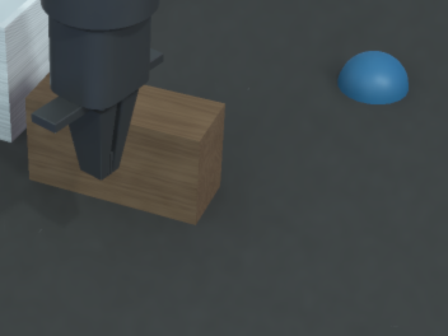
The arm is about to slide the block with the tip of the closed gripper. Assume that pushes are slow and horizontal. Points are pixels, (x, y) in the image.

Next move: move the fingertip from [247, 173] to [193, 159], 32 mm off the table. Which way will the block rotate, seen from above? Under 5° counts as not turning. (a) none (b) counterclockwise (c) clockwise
a
